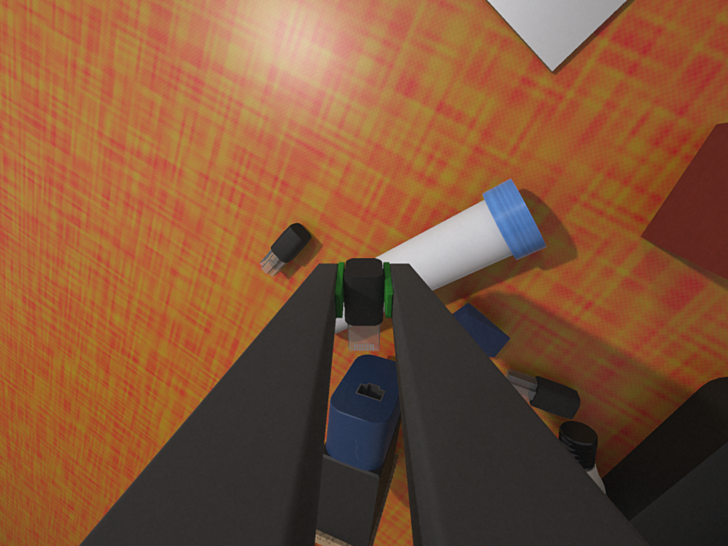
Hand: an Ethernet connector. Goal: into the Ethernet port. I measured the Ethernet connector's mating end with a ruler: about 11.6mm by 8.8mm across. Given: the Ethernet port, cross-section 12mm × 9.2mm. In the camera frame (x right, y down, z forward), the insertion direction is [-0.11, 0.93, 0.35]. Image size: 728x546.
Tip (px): [364, 345]
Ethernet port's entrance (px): [370, 392]
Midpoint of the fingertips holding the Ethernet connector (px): [364, 273]
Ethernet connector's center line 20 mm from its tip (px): [364, 303]
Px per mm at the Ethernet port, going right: 2.0
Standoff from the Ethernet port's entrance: 40 mm
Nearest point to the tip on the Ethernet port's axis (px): [380, 319]
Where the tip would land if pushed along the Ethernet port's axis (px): [353, 426]
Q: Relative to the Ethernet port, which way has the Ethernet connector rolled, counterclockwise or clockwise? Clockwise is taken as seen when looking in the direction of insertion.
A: Counterclockwise
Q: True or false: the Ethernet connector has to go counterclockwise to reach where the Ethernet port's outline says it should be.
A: False.
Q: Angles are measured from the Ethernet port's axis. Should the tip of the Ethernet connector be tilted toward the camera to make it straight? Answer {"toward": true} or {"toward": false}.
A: {"toward": true}
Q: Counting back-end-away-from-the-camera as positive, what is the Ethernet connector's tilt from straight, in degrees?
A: -12 degrees
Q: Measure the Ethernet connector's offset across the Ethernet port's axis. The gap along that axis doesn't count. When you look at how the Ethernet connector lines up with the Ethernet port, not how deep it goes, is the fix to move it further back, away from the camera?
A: Yes
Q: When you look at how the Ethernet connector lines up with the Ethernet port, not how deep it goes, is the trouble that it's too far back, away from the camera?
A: No
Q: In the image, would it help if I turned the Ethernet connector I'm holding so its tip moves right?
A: No
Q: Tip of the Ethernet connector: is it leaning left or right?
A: Right.
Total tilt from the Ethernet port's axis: 13°
